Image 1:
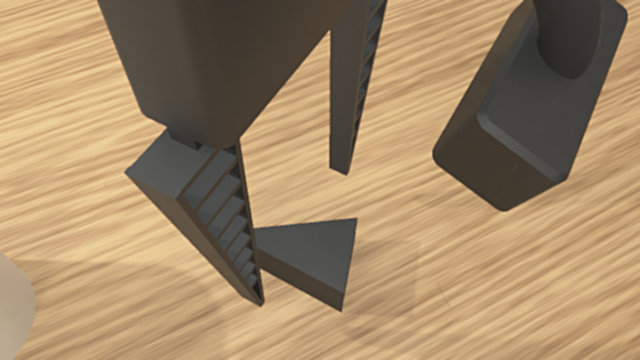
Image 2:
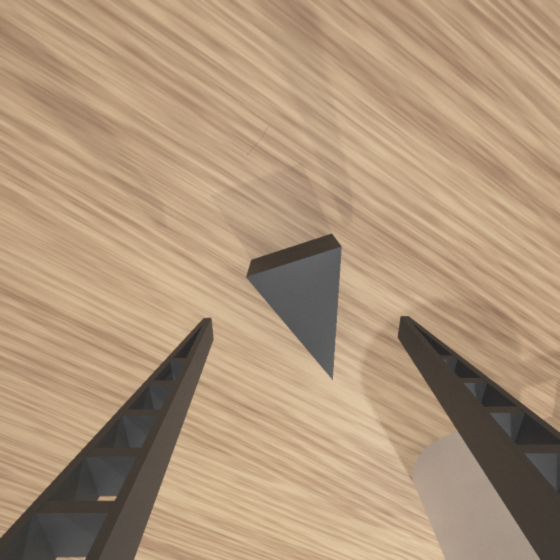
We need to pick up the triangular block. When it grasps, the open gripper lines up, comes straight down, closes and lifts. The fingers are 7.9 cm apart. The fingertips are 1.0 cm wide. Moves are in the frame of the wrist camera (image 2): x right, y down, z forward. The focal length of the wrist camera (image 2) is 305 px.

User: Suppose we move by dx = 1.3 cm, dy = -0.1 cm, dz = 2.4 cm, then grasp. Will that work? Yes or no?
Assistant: Yes
